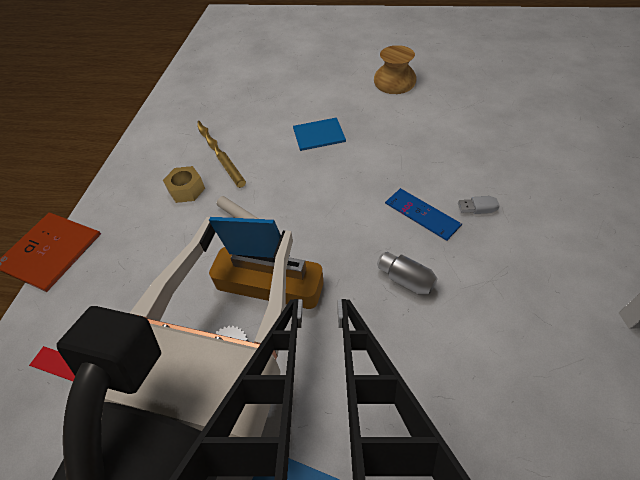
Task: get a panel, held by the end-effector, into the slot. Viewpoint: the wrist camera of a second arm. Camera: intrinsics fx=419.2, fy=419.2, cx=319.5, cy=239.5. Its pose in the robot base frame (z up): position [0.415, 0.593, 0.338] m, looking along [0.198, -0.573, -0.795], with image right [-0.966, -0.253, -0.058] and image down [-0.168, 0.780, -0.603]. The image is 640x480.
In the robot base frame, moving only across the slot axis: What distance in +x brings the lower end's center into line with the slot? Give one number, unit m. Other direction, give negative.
-0.0059
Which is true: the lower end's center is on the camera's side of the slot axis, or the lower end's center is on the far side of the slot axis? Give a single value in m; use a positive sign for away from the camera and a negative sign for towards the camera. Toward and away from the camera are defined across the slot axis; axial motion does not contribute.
+0.0028
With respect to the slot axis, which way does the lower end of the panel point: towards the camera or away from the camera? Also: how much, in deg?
towards, 6 deg
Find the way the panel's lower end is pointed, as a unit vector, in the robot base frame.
[-0.17, 0.02, -0.99]
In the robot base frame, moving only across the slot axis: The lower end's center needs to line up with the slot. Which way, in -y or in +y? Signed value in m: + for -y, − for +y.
+0.0005
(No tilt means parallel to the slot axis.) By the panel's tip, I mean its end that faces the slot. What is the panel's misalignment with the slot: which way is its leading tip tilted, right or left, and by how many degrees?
Right, 8 degrees
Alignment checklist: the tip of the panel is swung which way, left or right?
right
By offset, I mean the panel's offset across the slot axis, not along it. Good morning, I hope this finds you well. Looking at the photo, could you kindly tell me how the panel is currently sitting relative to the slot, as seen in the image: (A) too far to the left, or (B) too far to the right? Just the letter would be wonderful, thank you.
A
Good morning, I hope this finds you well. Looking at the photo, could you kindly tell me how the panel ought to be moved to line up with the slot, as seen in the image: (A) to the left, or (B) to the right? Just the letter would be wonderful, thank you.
B
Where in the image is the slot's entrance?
x=267, y=259
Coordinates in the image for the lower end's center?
x=259, y=254
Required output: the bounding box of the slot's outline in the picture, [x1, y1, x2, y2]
[235, 251, 299, 267]
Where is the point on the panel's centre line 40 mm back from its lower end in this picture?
x=240, y=220
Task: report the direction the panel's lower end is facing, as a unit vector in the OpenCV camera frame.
[0.22, 0.64, 0.74]
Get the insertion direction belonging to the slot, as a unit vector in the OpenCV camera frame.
[0.06, 0.60, 0.80]
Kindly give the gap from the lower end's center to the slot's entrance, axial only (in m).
0.0045 m
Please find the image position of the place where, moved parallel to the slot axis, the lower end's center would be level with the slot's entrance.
x=260, y=258
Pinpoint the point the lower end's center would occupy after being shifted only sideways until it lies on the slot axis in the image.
x=266, y=255
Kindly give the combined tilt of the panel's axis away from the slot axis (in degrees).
10 deg
